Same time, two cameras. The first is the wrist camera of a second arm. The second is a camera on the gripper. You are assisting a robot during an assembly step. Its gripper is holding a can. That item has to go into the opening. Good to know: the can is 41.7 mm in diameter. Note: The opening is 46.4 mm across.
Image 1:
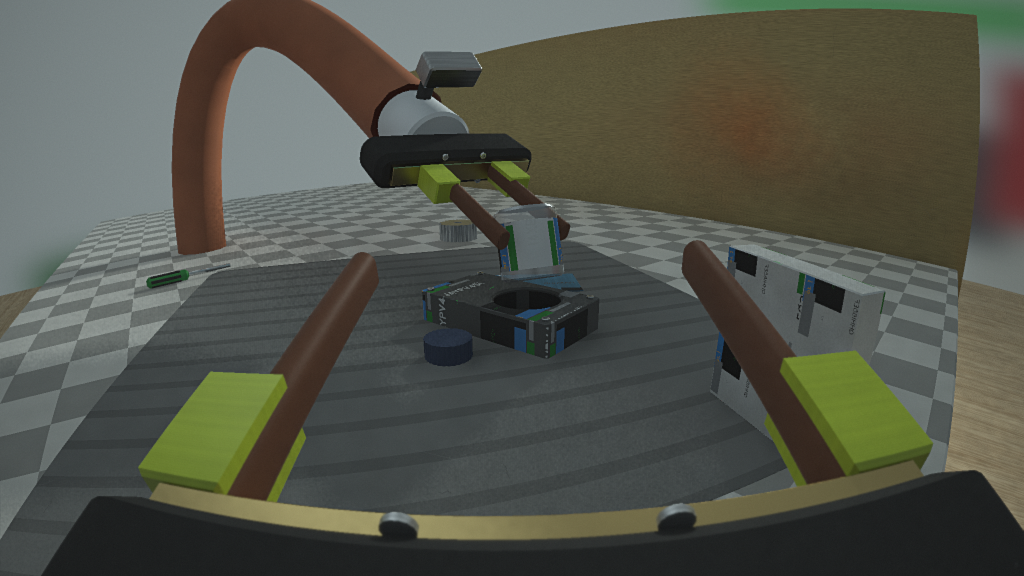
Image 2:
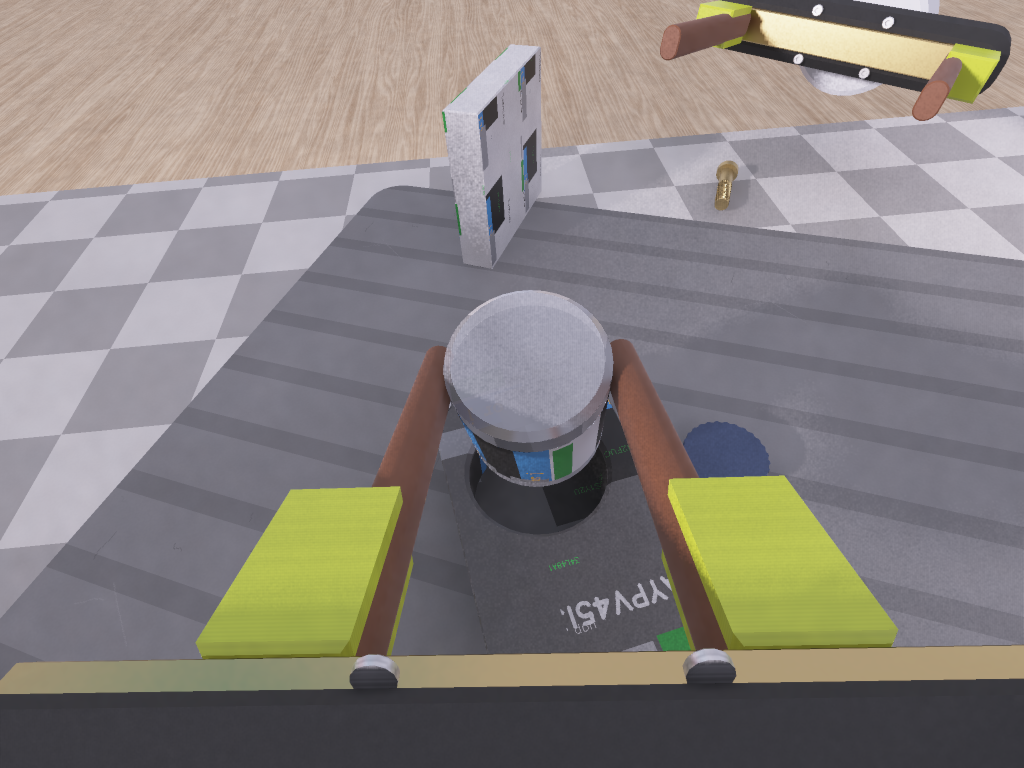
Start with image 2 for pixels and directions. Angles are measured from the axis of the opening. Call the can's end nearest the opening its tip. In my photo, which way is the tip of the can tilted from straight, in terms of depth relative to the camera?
Away from the camera

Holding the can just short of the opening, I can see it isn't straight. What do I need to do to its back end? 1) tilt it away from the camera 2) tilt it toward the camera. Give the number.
1

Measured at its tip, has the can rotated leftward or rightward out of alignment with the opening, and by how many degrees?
Rightward, 3°

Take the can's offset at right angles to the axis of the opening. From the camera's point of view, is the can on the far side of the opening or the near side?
The far side
